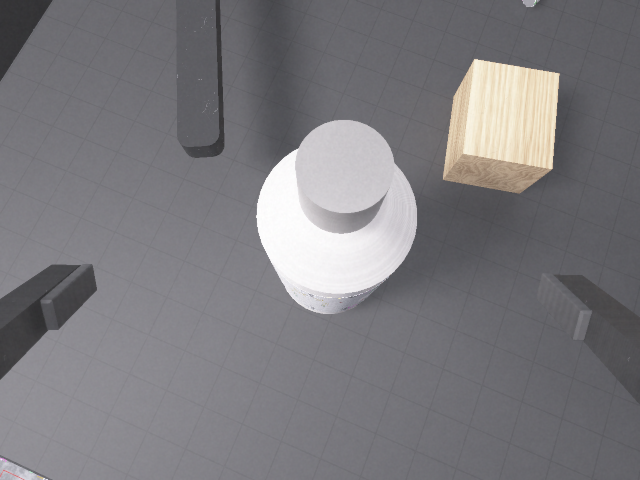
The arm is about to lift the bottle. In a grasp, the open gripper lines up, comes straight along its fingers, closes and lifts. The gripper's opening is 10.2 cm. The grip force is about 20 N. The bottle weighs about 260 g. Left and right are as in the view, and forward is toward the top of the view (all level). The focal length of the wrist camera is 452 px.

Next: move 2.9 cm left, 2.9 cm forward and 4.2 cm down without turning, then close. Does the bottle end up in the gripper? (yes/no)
no

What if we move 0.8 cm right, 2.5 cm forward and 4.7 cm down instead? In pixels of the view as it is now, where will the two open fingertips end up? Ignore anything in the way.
[190, 225] and [487, 231]
